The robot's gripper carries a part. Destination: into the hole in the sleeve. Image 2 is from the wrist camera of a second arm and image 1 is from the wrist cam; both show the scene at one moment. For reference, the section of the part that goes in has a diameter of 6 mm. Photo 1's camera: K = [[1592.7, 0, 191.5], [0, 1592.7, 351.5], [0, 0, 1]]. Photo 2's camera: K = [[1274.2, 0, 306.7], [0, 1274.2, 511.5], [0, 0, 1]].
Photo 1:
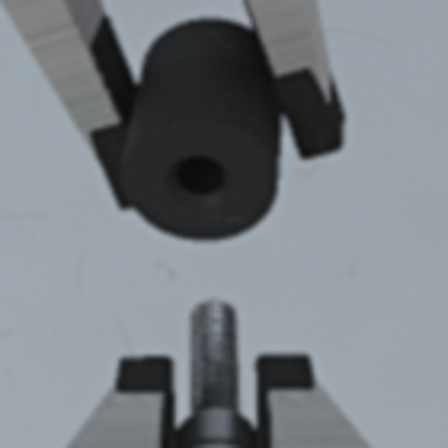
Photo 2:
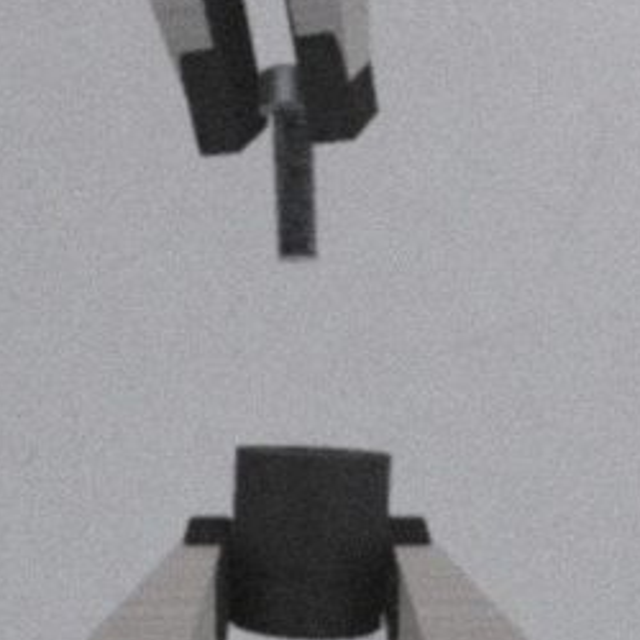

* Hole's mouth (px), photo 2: (313, 450)
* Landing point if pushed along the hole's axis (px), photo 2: (288, 448)
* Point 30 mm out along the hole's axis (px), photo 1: (179, 337)
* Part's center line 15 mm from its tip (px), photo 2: (293, 147)
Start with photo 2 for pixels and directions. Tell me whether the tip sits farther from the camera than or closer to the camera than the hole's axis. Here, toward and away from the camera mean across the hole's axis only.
Farther
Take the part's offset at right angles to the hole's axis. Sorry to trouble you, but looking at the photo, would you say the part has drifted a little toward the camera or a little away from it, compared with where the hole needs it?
away
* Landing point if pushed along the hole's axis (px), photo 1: (228, 186)
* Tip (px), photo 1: (213, 315)
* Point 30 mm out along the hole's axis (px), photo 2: (324, 225)
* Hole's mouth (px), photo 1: (199, 182)
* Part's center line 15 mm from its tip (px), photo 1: (215, 404)
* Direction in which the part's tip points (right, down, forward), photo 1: [0.00, -0.71, 0.71]
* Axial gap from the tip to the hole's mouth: 25 mm
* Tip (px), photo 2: (297, 261)
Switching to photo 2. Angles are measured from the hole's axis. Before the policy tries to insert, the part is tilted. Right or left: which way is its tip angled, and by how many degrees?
Right, 5 degrees
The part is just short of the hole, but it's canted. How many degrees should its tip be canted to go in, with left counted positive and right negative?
+5°
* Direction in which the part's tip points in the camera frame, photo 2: [0.03, 1.00, 0.08]
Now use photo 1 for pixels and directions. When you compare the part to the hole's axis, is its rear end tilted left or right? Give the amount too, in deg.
5 degrees right
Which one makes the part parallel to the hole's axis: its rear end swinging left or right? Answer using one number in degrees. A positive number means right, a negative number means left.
-5
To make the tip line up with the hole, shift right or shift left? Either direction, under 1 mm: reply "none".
Left
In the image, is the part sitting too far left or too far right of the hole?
Right
